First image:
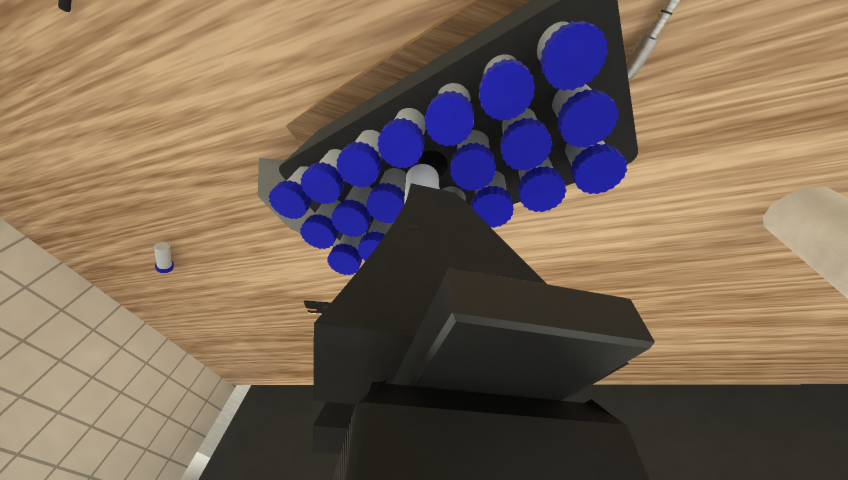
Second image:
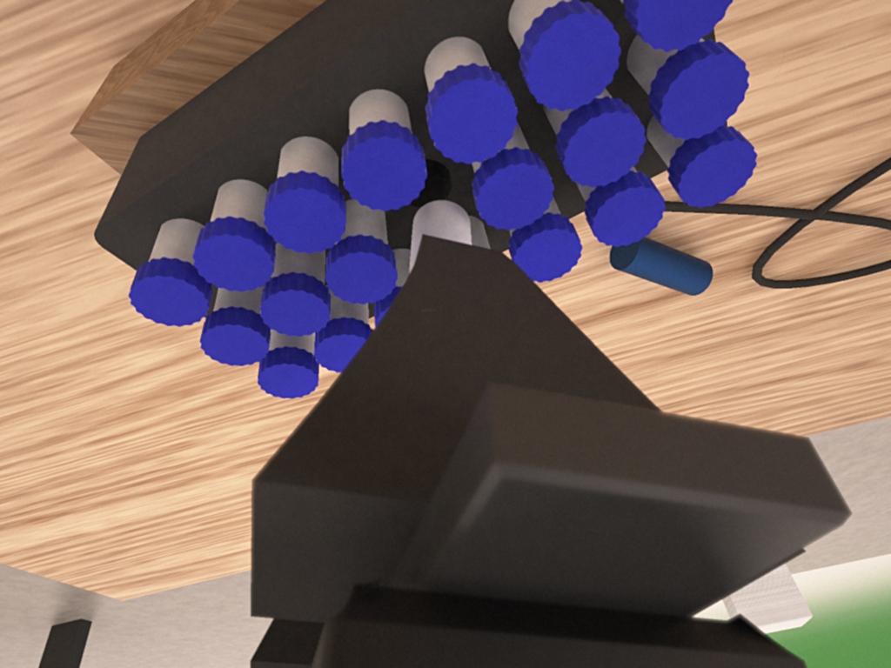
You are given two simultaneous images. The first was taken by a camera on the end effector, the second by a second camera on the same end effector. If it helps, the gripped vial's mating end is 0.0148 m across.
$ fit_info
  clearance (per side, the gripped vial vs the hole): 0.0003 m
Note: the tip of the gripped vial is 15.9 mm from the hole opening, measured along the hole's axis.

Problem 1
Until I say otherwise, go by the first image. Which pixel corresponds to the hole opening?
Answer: (432, 165)
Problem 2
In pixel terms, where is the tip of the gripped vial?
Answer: (422, 177)
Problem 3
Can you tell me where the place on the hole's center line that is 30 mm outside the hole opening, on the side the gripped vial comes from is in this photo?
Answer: (424, 197)
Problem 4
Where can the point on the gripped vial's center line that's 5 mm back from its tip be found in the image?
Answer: (422, 183)
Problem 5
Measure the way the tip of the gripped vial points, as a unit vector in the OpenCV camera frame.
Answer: [0.00, -0.70, 0.71]
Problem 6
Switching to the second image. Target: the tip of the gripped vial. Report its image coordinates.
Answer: (441, 223)
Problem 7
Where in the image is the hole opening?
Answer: (424, 184)
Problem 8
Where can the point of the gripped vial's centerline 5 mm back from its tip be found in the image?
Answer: (441, 234)
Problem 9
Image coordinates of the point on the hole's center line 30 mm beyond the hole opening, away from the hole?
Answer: (437, 255)
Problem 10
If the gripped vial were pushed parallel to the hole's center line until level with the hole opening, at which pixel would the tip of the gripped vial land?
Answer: (434, 188)
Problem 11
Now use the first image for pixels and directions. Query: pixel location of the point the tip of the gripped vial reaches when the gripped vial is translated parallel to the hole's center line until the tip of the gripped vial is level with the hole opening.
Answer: (426, 161)
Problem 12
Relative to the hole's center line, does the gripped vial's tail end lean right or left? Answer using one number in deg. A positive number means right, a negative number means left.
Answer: 8
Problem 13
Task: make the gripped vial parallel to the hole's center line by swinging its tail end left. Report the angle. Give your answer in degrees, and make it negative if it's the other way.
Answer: 8
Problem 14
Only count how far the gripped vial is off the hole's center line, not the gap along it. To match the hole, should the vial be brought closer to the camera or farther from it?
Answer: Farther
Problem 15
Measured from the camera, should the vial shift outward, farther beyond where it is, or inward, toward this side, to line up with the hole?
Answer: Outward
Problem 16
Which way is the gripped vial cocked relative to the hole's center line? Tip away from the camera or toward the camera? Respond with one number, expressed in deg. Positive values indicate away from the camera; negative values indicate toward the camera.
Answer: -3
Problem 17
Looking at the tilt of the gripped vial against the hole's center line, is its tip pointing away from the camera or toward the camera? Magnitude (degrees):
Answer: toward, 3 degrees
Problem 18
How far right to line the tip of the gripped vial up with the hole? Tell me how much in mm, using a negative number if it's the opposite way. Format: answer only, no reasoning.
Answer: 3.1
